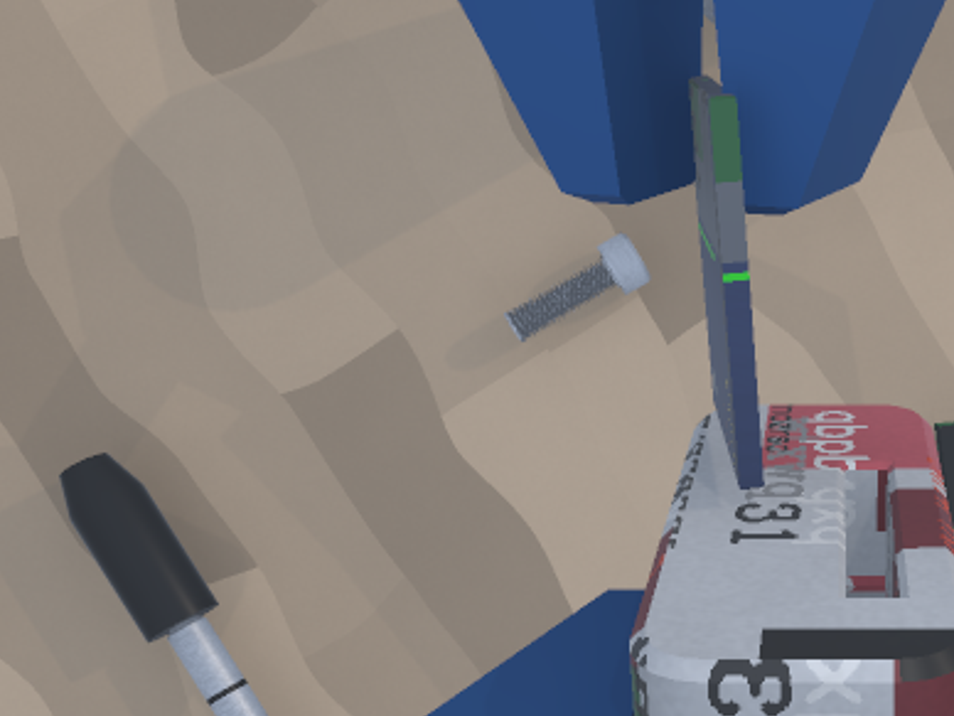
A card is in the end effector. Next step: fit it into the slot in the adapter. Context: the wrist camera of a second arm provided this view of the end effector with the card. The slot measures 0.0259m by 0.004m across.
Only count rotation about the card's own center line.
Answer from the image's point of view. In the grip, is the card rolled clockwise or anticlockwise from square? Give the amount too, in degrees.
anticlockwise, 32 deg
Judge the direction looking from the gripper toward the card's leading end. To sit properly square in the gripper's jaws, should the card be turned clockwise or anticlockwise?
clockwise
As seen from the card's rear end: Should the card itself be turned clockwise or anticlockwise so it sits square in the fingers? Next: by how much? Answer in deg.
clockwise, 32 deg
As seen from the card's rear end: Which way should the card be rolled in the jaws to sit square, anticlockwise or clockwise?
clockwise
